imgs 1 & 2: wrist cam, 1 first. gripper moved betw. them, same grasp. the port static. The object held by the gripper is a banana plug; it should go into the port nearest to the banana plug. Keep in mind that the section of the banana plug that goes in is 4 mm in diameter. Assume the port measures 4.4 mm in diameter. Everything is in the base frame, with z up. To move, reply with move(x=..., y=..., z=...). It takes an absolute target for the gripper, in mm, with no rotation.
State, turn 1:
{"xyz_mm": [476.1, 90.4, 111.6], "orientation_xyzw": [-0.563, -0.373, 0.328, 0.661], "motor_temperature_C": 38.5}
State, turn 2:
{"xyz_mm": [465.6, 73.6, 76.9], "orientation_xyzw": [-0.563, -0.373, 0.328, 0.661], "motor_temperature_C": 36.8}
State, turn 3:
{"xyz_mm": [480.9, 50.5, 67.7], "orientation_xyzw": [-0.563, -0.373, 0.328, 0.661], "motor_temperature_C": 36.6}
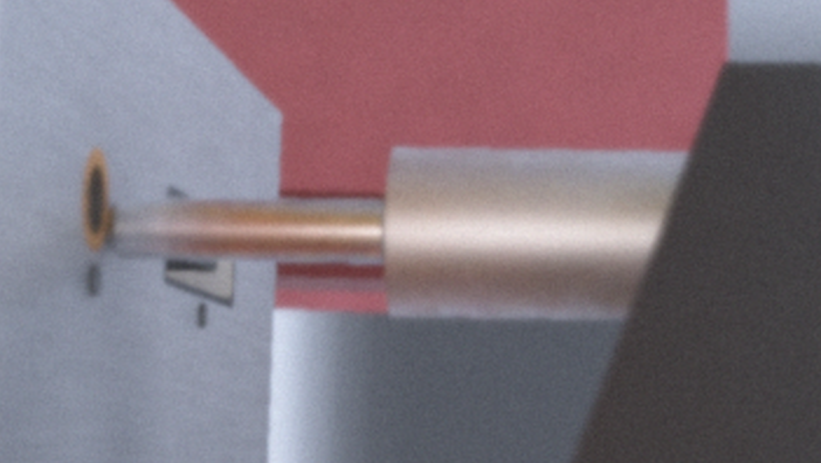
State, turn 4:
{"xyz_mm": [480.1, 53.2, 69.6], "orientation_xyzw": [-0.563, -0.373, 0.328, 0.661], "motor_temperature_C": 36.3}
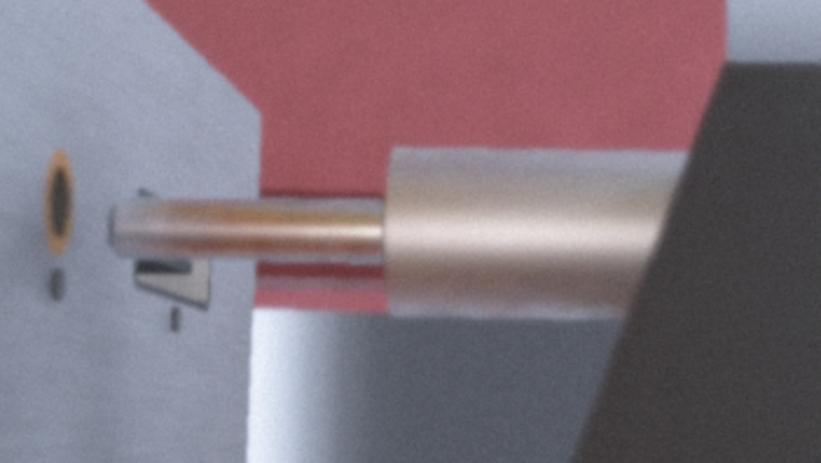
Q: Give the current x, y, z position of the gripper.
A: [480.1, 53.2, 69.6]

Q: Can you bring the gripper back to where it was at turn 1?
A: move(x=476.1, y=90.4, z=111.6)

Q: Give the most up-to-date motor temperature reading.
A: 36.3 C
